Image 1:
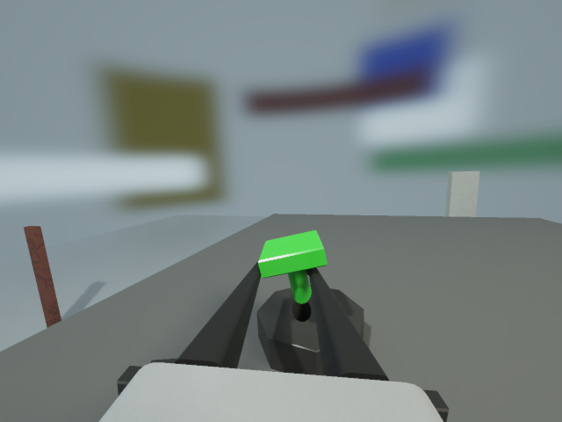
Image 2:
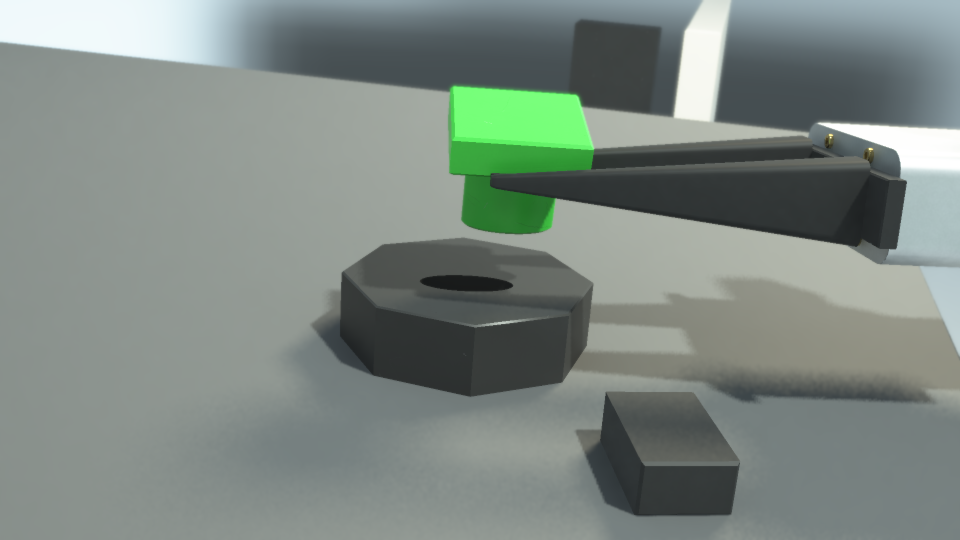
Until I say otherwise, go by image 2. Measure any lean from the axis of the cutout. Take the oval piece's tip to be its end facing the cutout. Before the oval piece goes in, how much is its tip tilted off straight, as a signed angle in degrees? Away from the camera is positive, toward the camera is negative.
+11°
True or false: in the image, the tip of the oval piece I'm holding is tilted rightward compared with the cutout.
False
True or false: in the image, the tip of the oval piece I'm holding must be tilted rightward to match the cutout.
True
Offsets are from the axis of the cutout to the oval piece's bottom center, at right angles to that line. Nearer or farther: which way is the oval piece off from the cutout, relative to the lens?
Farther
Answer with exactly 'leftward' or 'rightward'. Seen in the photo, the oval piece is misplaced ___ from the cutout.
rightward
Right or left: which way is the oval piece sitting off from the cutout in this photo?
right
